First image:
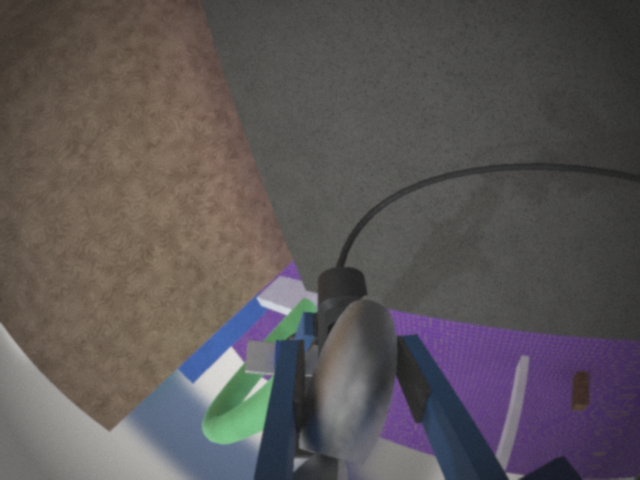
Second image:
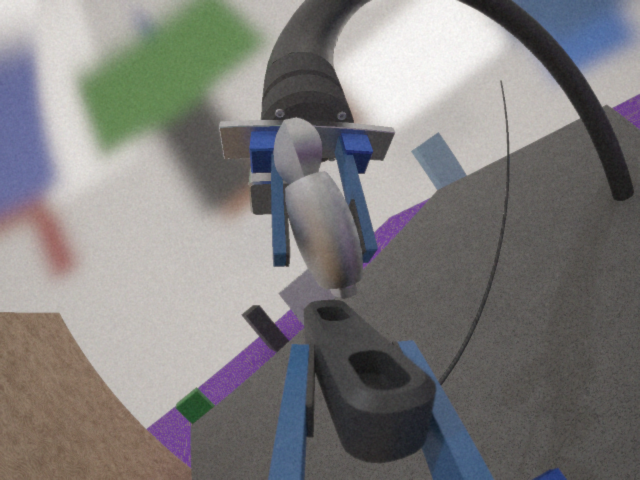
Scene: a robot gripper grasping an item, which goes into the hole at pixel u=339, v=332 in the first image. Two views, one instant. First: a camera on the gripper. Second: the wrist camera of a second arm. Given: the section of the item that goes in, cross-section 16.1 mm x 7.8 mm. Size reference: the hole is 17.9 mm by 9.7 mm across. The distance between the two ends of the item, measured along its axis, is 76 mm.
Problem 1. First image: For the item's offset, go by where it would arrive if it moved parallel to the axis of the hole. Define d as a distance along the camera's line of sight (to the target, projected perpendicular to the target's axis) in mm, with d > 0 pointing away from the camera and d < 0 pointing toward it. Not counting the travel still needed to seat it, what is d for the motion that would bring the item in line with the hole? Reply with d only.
18.2

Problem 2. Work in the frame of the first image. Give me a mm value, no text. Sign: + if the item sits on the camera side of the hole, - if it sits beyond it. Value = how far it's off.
18.2

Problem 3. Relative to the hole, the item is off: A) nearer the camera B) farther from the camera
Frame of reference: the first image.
A

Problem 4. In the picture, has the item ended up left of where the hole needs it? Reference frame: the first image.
No

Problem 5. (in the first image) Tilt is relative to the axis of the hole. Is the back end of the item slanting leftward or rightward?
It slants leftward.

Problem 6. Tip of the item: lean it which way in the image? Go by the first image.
Left

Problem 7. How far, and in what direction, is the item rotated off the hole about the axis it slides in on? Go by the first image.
11 degrees counterclockwise

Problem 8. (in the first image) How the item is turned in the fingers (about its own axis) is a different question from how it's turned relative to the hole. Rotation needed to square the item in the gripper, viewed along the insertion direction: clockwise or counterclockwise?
Clockwise
